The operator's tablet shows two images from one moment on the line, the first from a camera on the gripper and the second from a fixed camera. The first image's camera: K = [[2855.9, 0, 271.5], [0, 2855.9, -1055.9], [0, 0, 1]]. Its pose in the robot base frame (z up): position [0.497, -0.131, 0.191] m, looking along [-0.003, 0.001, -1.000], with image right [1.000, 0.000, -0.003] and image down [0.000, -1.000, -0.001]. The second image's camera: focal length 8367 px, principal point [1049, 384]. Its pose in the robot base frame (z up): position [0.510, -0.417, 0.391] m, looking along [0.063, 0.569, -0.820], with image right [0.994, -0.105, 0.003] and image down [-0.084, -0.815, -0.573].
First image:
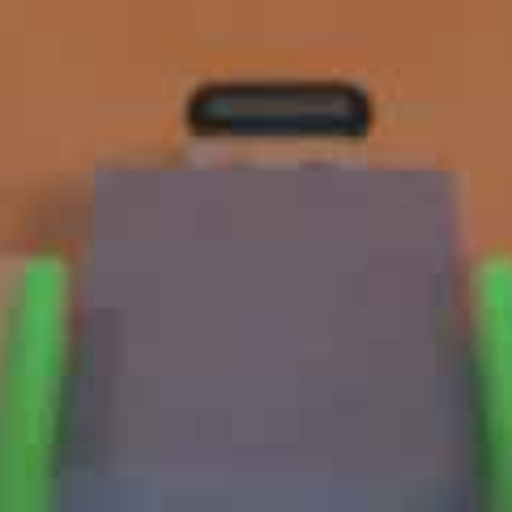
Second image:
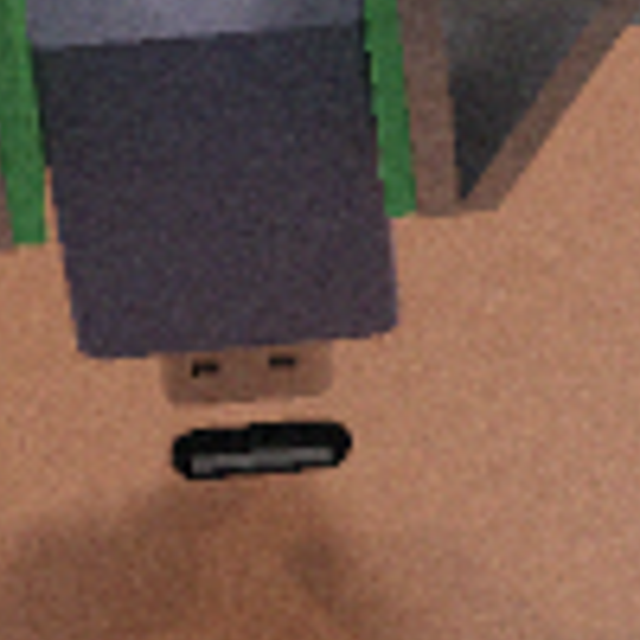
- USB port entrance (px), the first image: [279, 114]
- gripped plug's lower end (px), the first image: [276, 164]
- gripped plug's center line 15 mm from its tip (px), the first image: [273, 325]
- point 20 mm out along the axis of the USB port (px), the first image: [279, 321]
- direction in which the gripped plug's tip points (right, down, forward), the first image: [0.01, 0.00, 1.00]
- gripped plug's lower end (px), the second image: [249, 383]
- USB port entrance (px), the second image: [260, 449]
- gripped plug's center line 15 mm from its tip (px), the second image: [223, 197]
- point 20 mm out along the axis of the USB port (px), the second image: [228, 204]
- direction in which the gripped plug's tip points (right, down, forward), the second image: [0.00, 0.57, 0.82]
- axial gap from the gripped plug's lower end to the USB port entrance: 5 mm
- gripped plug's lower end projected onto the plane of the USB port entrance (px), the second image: [258, 449]
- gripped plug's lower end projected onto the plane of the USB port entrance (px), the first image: [276, 114]
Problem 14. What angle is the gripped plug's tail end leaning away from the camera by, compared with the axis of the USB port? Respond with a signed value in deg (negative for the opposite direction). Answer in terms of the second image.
0.1
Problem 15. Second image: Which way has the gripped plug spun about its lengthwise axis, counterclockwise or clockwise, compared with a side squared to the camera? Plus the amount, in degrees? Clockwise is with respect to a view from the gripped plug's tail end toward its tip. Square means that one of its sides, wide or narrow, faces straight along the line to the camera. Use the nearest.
clockwise, 3.7 deg
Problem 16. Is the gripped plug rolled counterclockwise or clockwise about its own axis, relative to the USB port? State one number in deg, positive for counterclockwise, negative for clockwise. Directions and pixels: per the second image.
0.0
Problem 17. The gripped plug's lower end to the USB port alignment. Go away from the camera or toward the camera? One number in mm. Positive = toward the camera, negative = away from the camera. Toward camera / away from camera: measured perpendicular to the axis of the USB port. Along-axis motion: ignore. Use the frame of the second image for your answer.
0
